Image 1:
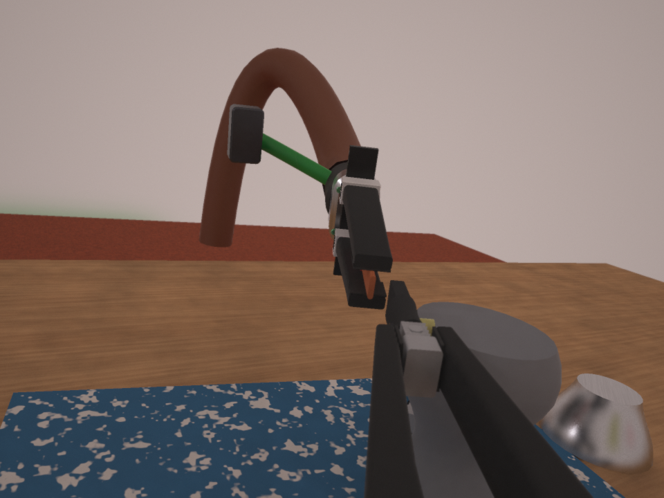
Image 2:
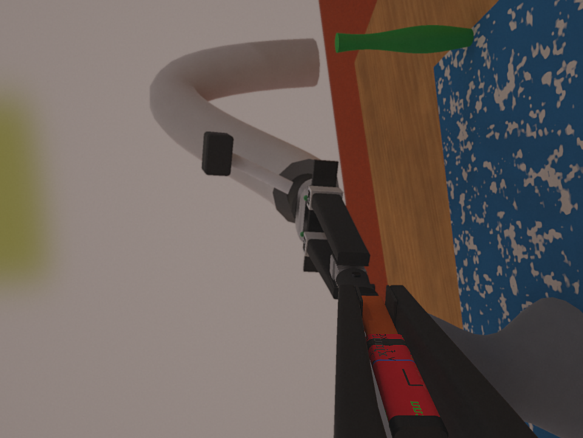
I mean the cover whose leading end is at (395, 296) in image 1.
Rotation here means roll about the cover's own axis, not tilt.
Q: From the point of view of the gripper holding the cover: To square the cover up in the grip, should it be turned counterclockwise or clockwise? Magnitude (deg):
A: Counterclockwise, 3°
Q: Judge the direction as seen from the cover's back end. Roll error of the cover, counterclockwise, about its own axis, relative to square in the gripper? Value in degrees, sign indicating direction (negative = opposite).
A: -3
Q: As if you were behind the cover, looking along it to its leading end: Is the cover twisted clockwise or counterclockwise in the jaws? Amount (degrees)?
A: Clockwise, 3°
